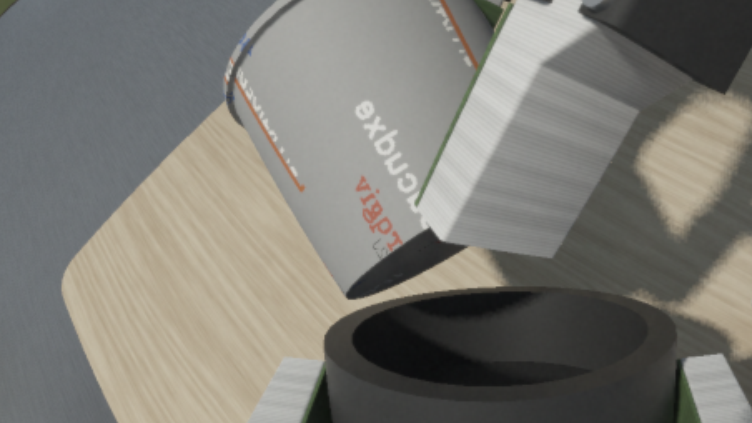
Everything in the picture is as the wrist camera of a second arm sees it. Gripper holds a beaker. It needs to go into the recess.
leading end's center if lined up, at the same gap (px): (496, 234)
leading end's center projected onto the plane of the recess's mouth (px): (464, 326)
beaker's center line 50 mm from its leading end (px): (352, 51)
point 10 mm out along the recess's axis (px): (498, 282)
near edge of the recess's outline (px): (508, 386)
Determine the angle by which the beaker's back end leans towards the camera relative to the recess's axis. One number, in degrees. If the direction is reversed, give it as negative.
-17
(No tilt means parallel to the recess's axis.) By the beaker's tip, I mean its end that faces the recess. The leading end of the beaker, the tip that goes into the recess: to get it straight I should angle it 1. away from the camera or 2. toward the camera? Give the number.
1
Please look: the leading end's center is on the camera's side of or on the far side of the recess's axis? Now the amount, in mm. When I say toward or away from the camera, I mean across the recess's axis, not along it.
far side, 2 mm
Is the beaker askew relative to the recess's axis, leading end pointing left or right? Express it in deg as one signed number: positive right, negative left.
30
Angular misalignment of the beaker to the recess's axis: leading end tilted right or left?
right
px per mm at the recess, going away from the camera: 1.4
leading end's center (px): (460, 234)
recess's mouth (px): (499, 327)
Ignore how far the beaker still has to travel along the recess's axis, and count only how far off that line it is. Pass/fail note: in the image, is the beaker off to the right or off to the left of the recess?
Off to the left
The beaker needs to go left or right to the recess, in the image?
Right
